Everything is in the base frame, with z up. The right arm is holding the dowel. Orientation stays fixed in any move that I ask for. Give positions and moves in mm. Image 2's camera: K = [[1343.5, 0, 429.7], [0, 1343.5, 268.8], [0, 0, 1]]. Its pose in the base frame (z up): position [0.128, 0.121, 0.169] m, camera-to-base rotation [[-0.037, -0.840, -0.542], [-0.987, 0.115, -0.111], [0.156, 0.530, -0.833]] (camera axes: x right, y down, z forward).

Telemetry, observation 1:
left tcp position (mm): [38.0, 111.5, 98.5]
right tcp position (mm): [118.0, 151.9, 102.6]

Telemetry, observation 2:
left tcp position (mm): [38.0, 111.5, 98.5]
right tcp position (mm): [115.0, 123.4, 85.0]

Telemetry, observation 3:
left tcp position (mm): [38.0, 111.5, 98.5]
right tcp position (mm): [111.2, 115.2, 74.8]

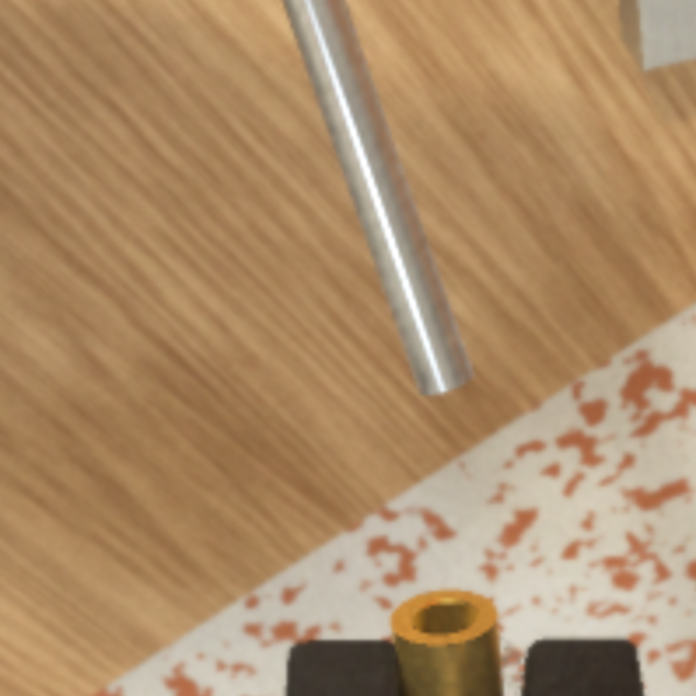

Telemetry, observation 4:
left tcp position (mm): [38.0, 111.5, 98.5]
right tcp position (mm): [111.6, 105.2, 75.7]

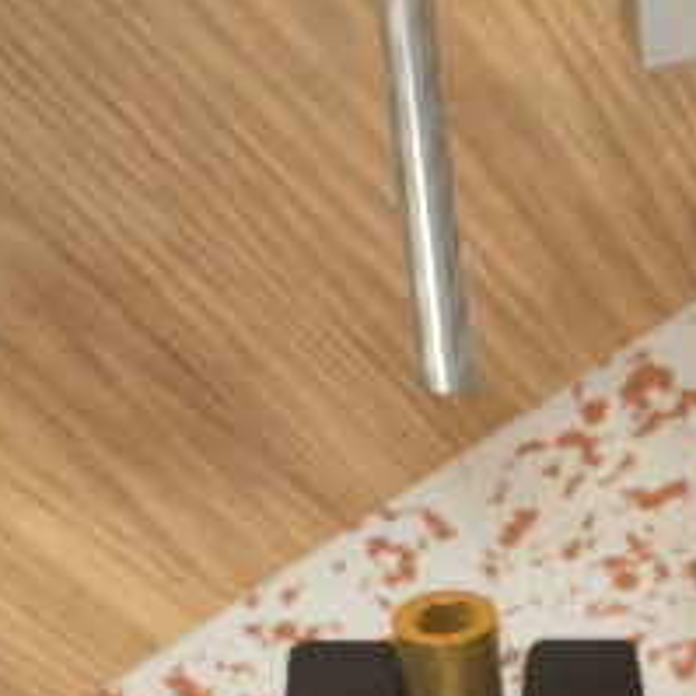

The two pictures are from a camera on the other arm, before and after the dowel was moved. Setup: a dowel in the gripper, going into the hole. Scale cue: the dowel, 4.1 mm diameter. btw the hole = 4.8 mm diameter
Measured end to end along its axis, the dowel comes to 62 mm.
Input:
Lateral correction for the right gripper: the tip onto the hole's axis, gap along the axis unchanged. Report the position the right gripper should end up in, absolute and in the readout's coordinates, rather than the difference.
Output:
[111.1, 106.7, 74.1]
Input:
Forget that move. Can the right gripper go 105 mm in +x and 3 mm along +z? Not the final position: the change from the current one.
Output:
[105.0, 0.0, 3.0]
